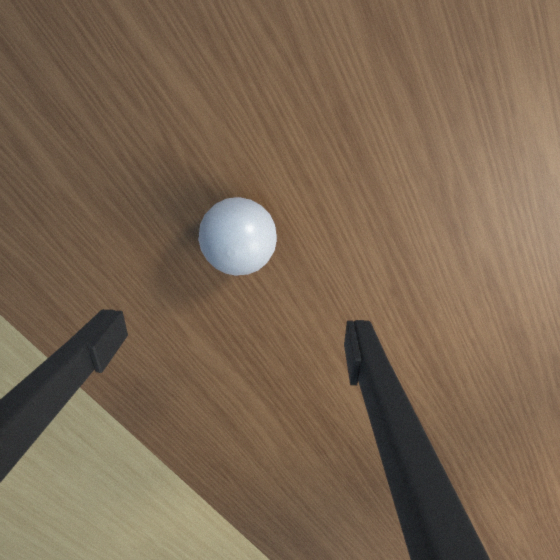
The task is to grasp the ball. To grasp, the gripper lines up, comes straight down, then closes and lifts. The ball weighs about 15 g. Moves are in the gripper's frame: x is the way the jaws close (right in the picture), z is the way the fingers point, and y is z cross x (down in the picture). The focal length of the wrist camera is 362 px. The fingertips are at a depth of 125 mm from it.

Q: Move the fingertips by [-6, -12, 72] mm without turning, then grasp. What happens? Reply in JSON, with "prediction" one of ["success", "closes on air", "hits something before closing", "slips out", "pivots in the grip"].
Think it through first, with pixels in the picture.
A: Open fingertips: [170, 220] and [320, 225]
Their height above the table: 4 mm
Way in: clear.
The fingers overlap it by 32 mm from their tips.
Width at the pads: 36 mm
Once gripped, the pads press on it head-on.
Weight: about 15 g
Center of mass: [238, 236], 2 mm horizontally from the middle of where it's gripped
The pads can hold that.
Answer: {"prediction": "success"}
